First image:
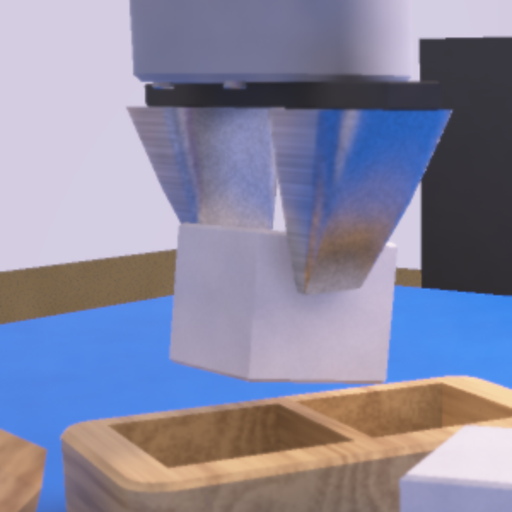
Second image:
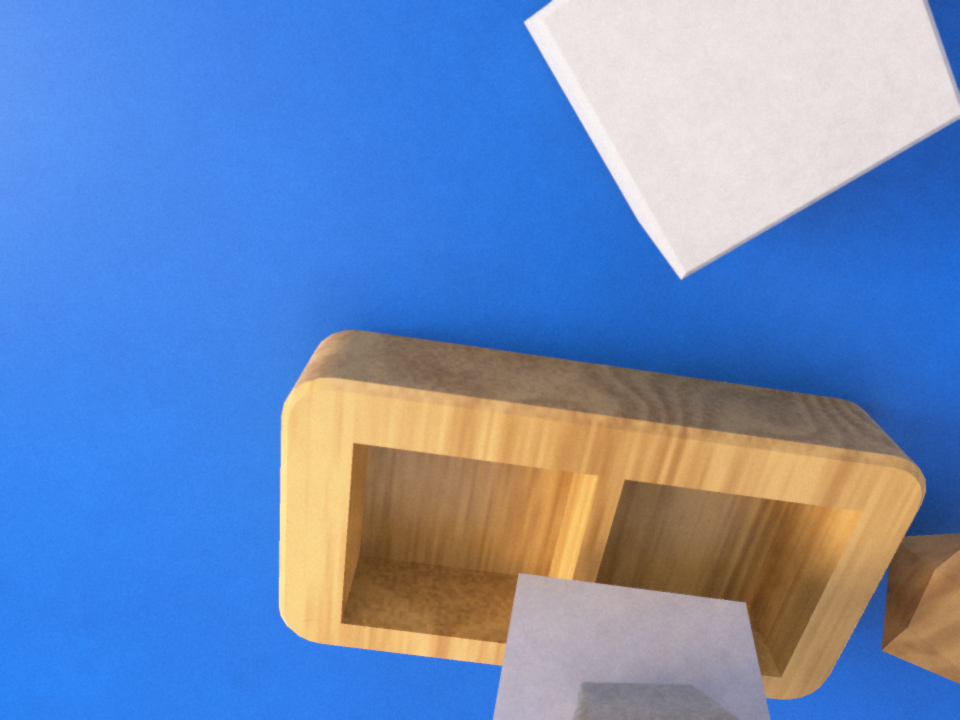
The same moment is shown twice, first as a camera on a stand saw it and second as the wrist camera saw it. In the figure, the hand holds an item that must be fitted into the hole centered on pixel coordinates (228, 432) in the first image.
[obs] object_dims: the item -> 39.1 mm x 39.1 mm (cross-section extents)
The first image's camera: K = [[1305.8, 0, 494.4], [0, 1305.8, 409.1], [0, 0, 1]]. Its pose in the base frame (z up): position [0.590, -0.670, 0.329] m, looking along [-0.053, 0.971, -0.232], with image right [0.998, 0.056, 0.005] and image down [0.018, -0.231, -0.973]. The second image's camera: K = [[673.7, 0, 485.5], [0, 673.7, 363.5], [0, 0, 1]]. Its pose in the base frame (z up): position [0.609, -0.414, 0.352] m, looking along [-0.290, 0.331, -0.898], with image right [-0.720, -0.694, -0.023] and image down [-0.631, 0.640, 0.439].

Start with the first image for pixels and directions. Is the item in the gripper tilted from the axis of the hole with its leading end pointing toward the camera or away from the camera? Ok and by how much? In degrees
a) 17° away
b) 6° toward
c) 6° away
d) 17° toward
b

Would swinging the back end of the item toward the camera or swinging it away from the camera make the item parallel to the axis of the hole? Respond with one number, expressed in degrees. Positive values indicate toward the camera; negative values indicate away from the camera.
6

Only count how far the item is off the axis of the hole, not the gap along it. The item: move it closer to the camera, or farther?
Closer

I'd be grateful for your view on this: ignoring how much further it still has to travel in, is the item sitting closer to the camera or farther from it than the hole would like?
farther

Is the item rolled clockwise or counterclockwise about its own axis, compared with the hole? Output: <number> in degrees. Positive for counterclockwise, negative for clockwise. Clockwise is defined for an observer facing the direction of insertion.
8

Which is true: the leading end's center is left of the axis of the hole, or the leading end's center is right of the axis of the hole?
right

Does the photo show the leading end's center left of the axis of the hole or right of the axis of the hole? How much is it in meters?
0.0122 m right

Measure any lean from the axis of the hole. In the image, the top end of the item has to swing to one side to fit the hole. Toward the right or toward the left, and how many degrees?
Toward the left, 6°

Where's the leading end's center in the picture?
(276, 373)

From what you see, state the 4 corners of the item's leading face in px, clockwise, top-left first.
(174, 362), (299, 366), (380, 384), (249, 381)

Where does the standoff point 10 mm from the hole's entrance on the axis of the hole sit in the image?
(226, 391)

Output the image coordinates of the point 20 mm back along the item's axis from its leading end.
(283, 293)

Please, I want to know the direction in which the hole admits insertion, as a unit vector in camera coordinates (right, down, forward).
[0.00, 0.97, 0.23]

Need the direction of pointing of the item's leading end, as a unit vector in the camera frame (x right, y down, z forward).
[-0.10, 0.99, 0.11]

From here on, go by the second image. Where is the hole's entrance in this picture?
(709, 586)

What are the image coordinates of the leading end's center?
(618, 658)

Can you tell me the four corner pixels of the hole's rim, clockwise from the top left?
(624, 479), (863, 511), (781, 677), (574, 652)

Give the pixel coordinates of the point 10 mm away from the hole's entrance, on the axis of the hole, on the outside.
(724, 626)

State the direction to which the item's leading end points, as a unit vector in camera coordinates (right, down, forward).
[0.17, -0.46, 0.87]

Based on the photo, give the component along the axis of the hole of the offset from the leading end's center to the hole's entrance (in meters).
0.0106

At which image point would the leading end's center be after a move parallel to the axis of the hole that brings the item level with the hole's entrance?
(610, 615)

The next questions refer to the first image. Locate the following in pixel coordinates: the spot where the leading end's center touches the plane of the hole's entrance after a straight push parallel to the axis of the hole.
(278, 414)

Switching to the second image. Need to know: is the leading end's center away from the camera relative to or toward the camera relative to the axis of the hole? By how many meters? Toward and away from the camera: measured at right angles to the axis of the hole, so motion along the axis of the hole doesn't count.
0.0021 m away

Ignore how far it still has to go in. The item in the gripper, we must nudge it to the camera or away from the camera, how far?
To the camera, 2.1 mm.
